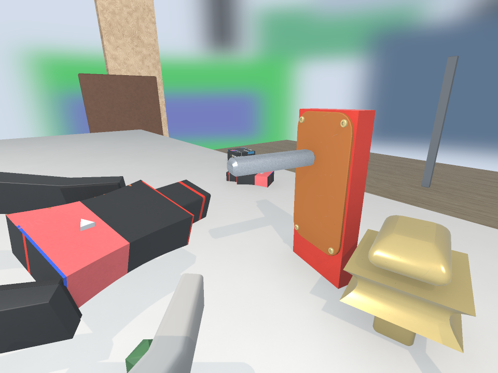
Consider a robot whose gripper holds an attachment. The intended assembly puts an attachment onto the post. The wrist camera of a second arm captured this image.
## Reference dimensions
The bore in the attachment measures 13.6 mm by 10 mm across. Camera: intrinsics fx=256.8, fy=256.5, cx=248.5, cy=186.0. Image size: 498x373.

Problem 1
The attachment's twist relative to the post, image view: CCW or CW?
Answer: CW
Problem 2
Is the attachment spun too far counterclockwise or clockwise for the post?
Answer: Clockwise
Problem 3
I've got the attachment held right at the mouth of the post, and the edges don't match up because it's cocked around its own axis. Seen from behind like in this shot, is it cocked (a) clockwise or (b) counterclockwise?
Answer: a
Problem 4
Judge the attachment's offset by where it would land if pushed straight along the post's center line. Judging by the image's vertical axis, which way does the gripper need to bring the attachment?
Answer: Up
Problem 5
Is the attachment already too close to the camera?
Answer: Yes
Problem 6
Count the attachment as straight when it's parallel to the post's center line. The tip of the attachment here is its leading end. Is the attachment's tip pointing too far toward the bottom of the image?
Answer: No
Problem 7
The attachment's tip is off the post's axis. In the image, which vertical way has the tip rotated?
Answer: Up
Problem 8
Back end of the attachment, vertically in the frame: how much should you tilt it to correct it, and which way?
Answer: 7.6°, up
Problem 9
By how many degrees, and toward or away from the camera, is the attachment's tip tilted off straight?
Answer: 31.0 degrees, away from the camera.
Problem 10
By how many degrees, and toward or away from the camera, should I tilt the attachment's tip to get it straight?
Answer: 31.0 degrees, toward the camera.
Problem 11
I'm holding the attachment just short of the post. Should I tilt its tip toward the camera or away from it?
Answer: Toward the camera.
